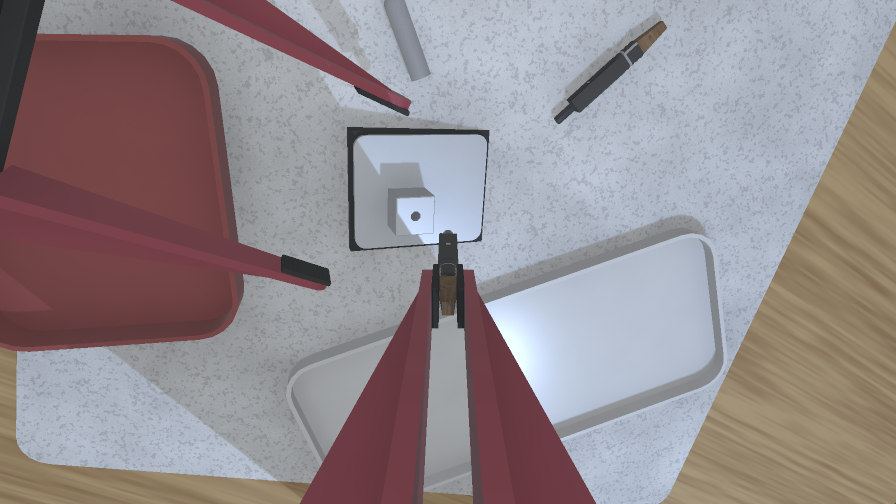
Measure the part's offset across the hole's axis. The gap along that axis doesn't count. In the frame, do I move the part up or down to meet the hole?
down
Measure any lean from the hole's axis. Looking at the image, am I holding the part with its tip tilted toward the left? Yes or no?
No
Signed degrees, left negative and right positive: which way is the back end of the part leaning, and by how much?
-19°
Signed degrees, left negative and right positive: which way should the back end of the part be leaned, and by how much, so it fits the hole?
+19°
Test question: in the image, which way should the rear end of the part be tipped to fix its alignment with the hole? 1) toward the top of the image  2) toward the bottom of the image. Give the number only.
2
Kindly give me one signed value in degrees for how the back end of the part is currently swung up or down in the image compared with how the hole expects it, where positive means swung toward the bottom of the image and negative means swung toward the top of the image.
-2°
